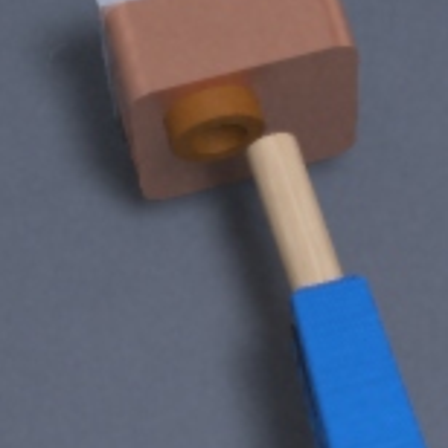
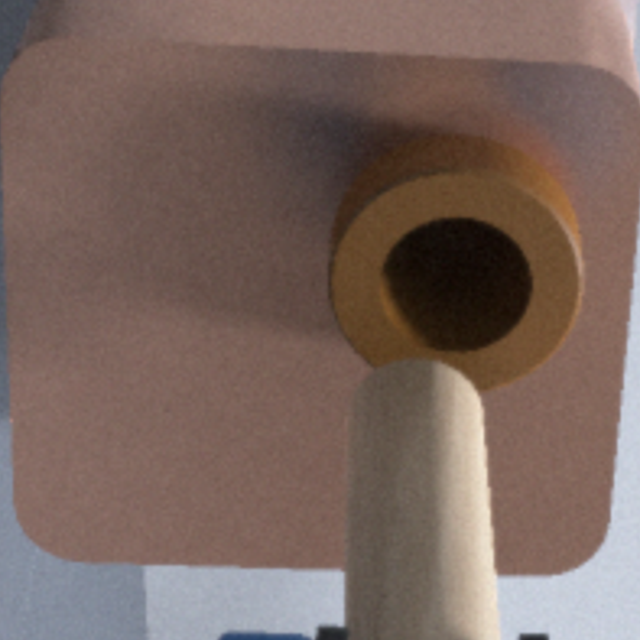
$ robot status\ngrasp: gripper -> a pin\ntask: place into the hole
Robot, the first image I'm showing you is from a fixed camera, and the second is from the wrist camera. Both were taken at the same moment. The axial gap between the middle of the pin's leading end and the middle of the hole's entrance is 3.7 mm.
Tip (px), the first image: (271,147)
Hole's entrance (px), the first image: (218,138)
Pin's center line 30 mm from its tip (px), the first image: (310,262)
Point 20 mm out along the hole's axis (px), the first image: (241,216)
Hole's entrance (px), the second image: (456,285)
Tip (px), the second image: (414,417)
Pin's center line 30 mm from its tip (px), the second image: (421,625)
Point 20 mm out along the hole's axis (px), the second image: (458,400)
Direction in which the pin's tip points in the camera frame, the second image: [-0.10, -0.48, 0.87]
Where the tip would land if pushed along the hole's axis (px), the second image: (415,395)
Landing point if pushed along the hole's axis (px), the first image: (266,132)
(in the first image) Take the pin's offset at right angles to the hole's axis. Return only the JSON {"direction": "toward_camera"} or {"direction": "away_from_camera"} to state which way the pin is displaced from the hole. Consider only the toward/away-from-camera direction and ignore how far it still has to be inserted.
{"direction": "away_from_camera"}
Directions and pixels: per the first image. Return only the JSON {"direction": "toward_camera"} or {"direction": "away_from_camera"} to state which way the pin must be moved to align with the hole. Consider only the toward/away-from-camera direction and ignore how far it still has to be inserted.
{"direction": "toward_camera"}
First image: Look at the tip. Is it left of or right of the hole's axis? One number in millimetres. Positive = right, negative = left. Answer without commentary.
10.7
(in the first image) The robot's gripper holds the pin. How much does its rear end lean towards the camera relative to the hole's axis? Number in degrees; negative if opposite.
1.3
